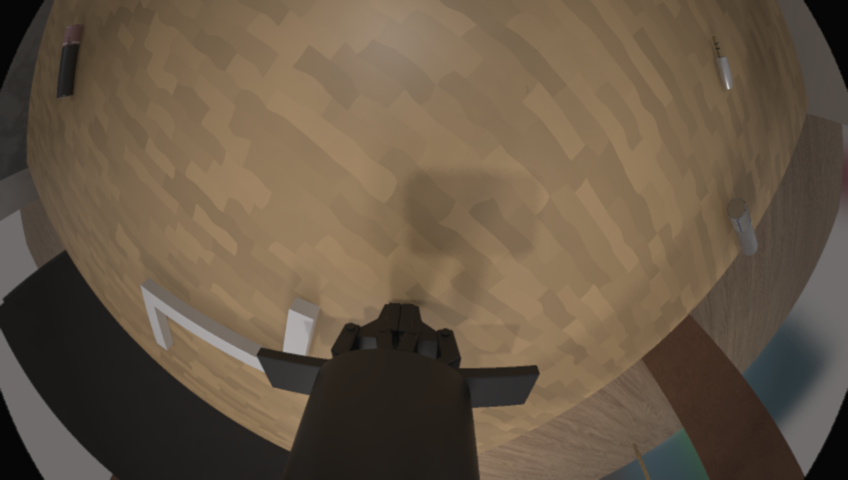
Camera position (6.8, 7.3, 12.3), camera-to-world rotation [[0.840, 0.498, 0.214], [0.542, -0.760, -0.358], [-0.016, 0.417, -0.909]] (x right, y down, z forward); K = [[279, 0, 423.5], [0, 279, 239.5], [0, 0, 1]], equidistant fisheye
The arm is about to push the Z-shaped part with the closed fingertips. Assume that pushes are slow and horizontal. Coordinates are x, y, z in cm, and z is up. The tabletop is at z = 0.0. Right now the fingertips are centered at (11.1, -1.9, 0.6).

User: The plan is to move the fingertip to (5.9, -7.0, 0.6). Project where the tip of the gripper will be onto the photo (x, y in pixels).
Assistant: (291, 329)

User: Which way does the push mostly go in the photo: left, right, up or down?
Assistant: left

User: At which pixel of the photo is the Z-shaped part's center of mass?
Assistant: (211, 332)

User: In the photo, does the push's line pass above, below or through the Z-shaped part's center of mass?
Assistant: Through it

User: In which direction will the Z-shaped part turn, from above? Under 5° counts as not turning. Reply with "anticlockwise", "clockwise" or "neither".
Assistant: neither

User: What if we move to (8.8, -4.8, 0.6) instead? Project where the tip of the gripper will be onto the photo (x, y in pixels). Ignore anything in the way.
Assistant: (344, 330)

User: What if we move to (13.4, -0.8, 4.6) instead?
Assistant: (450, 379)
